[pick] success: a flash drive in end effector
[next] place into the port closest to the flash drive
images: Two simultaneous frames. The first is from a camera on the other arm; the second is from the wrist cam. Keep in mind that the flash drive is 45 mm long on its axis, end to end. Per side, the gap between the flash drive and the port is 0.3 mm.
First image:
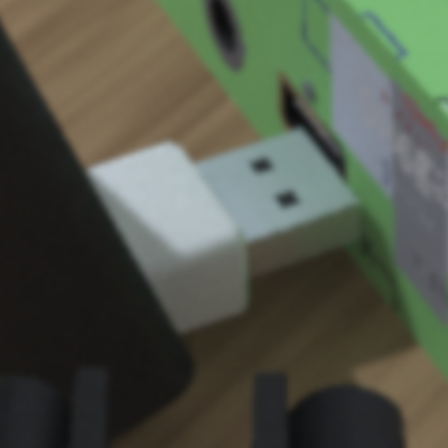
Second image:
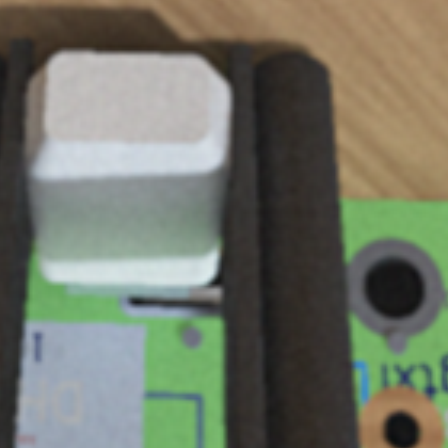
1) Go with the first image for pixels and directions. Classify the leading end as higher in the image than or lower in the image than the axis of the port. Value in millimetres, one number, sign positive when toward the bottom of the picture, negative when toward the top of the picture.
4.6
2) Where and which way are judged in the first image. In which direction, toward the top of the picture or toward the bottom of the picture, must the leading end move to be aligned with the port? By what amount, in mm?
4.6 mm up
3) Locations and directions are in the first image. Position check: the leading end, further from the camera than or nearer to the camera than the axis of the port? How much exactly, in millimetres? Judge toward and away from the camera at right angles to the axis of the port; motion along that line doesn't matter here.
4.4 mm nearer
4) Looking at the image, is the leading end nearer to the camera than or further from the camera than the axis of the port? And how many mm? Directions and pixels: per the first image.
4.4 mm nearer
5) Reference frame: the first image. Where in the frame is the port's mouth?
[312, 136]
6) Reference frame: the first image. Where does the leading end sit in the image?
[332, 182]
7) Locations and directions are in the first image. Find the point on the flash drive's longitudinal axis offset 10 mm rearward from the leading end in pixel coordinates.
[231, 216]
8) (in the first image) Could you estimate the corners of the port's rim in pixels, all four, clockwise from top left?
[281, 77], [342, 153], [343, 196], [283, 119]
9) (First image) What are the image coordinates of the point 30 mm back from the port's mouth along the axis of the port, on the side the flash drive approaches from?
[8, 237]
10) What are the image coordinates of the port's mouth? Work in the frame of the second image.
[192, 282]
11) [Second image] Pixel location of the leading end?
[127, 273]
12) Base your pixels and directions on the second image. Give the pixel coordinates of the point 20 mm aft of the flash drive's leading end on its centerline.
[127, 206]
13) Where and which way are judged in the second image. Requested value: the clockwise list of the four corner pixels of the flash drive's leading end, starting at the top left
[67, 248], [190, 251], [189, 298], [64, 295]
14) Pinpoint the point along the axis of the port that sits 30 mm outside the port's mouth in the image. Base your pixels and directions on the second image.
[203, 178]
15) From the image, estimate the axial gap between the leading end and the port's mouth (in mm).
1.1
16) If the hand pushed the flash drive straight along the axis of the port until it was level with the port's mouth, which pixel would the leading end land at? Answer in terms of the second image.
[127, 276]
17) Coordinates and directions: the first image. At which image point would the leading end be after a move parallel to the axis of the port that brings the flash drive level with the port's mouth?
[343, 178]
